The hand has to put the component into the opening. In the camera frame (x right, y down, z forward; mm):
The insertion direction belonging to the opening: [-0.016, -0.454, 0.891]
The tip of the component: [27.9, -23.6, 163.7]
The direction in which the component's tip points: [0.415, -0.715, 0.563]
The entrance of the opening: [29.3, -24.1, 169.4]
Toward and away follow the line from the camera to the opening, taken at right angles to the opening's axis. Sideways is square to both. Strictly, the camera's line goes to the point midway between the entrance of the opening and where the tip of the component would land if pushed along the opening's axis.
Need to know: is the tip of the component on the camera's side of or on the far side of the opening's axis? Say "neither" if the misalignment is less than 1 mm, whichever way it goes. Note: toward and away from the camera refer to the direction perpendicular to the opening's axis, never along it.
Camera's side
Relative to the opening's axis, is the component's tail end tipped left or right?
Left
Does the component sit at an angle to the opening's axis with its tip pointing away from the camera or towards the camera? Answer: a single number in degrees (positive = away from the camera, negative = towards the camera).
-8
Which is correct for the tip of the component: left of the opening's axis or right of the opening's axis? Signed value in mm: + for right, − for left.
-0.2
